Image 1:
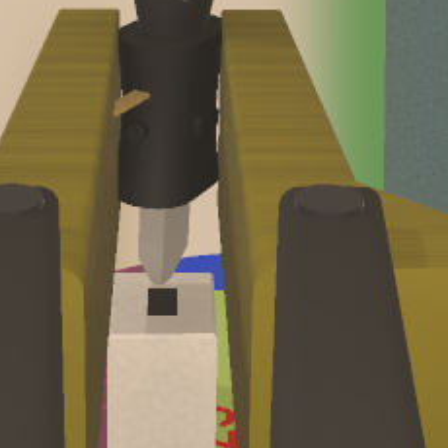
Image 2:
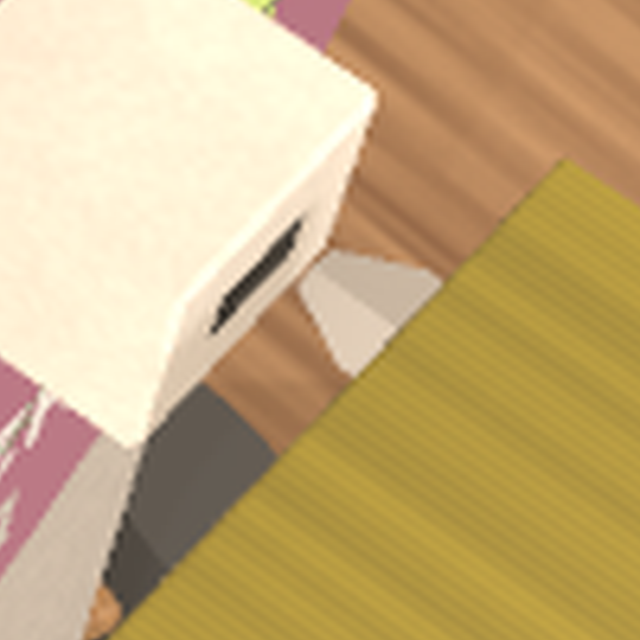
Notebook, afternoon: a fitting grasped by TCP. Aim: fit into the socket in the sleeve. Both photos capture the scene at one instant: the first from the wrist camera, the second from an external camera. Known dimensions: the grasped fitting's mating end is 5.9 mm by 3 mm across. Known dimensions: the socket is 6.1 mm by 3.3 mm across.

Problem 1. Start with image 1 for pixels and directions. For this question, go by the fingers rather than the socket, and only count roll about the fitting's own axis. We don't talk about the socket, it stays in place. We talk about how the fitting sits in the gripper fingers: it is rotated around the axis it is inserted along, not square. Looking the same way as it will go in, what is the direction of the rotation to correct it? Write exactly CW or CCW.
CCW
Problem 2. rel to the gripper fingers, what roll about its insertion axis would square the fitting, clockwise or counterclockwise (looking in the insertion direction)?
counterclockwise
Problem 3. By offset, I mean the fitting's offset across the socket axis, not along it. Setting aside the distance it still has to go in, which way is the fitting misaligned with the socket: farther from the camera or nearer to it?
Farther
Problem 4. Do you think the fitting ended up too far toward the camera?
No
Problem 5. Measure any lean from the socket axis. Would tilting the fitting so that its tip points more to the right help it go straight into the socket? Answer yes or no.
yes
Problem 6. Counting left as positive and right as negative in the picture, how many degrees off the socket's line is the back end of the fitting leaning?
-2°
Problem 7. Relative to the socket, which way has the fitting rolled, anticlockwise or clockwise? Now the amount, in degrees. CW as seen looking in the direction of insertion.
Clockwise, 28 degrees
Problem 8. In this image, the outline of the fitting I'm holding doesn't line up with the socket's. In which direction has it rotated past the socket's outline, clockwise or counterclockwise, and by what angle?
Clockwise, 28°.
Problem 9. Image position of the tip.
(161, 279)
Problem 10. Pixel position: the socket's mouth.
(162, 301)
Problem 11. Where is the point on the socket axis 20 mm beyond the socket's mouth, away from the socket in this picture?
(163, 129)
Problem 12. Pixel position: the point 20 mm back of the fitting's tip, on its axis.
(169, 108)
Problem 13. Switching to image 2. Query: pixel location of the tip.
(315, 268)
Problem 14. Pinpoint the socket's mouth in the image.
(257, 274)
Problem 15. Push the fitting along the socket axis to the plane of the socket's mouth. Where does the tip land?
(283, 246)
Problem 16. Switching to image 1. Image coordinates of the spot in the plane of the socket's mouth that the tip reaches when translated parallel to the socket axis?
(161, 293)
